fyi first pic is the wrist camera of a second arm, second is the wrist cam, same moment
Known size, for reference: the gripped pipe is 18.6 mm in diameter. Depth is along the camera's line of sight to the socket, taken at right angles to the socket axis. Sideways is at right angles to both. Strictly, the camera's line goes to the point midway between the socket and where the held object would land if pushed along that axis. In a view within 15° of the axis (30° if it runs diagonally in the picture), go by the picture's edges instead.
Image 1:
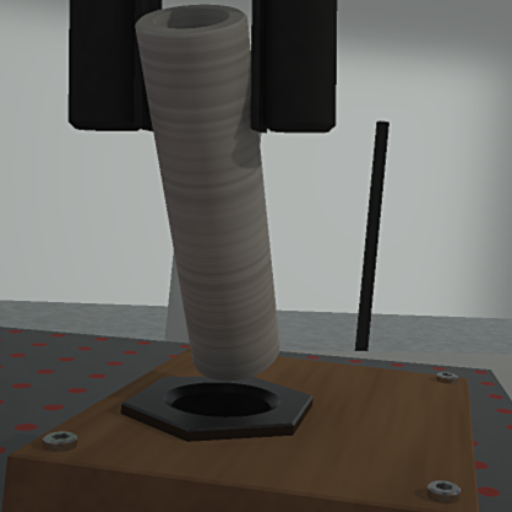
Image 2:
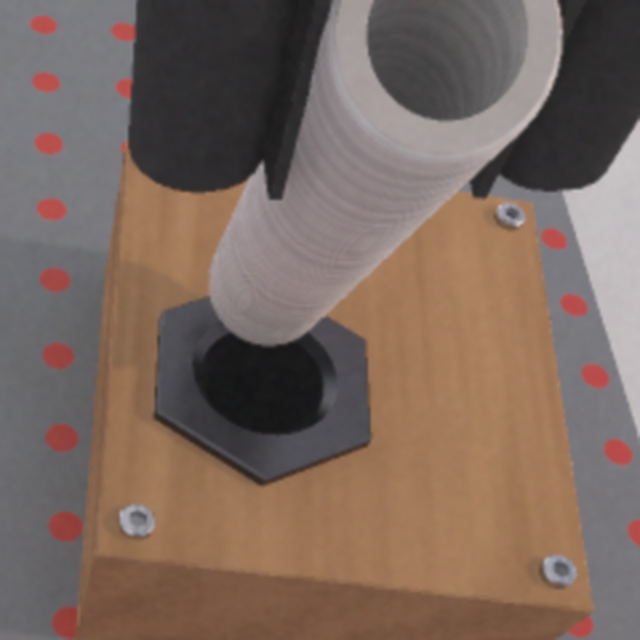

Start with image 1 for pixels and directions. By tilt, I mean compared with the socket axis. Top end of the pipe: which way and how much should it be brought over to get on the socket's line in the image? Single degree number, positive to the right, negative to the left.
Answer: 10°

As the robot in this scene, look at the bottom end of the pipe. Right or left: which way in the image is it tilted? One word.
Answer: right

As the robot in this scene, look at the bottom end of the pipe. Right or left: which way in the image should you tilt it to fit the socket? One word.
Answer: left

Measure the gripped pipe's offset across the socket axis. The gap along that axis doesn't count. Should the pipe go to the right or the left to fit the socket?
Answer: It should go to the left.

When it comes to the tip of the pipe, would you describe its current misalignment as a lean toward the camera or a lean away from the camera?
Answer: Away

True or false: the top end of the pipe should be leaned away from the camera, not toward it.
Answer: True

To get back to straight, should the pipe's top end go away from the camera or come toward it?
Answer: Away

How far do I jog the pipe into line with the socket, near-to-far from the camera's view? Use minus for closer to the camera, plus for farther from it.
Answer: -11.1 mm

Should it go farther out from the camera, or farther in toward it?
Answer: Farther in toward the camera, 11.1 mm.
